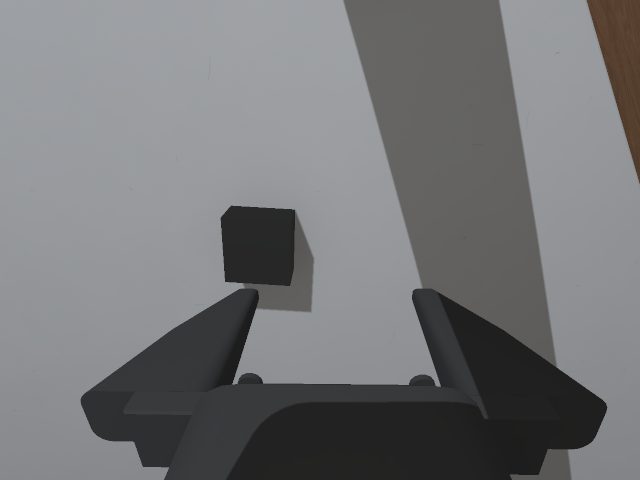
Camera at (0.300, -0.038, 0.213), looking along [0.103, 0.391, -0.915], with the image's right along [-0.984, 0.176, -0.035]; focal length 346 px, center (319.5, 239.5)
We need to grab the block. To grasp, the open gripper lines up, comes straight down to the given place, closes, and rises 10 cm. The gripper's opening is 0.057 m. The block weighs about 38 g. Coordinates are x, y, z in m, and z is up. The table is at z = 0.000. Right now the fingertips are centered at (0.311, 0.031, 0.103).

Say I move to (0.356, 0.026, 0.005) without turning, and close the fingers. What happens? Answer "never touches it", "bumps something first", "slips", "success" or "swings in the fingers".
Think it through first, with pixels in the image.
Open fingertips: (218, 213) and (307, 212)
Their height above the table: 0.005 m
Way in: clear.
The fingers overlap it by 0.018 m from their tips.
Width at the pads: 0.041 m
Once gripped, the pads press on it head-on.
Weight: about 38 g
Center of mass: (260, 245), 0.021 m horizontally from the middle of where it's gripped
The pads can hold that.
Answer: success

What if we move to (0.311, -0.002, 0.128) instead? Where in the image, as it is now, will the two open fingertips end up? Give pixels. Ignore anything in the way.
(210, 241) and (422, 239)

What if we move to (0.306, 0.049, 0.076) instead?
(290, 293) and (414, 293)

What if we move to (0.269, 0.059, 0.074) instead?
(371, 298) and (494, 298)

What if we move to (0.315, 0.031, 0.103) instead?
(248, 296) and (401, 296)

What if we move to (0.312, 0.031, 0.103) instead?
(255, 295) and (408, 295)

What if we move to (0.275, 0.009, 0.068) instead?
(341, 197) and (476, 195)

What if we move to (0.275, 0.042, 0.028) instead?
(348, 230) and (449, 229)

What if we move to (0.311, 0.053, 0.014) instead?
(294, 247) and (385, 247)
